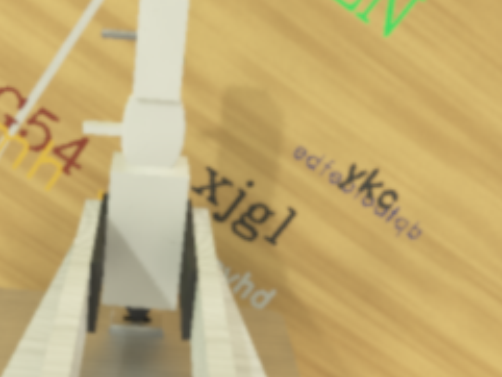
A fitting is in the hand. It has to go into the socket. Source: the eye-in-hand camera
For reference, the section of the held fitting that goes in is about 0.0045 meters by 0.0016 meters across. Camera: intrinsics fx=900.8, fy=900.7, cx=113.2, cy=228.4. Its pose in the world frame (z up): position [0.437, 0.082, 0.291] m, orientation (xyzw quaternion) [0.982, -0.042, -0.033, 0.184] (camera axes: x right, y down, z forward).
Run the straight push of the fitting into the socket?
Yes. It's lined up and straight, so slide it straight in.

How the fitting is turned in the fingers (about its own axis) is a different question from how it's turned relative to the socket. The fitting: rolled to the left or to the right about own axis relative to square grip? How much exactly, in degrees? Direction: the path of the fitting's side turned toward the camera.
Can't tell exactly from this view: probably between 30° left and 8° right. I'd look again from closer, or from another side.

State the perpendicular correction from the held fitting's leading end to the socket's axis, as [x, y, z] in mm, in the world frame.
[0.0, 0.0, 0.0]

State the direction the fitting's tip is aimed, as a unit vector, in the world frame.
[-0.16, -0.99, 0.00]

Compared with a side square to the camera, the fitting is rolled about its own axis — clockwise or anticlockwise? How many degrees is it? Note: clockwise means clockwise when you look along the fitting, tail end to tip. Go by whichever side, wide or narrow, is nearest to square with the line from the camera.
Unclear from this view: somewhere between 25° clockwise and 13° anticlockwise. A closer look or another angle would help.

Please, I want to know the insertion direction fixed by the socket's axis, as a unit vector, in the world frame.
[-0.16, -0.99, 0.00]
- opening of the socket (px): [137, 318]
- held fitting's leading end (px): [137, 318]
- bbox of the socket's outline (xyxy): [122, 315, 151, 322]
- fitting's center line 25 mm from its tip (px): [148, 183]
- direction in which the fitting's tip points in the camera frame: [-0.07, 0.93, 0.37]
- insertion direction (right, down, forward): [-0.07, 0.93, 0.37]
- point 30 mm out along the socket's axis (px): [151, 155]
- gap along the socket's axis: 0.1 mm
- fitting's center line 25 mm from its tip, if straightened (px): [148, 183]
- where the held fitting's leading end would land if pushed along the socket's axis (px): [137, 318]
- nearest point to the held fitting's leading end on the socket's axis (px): [137, 318]
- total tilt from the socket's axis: 0°
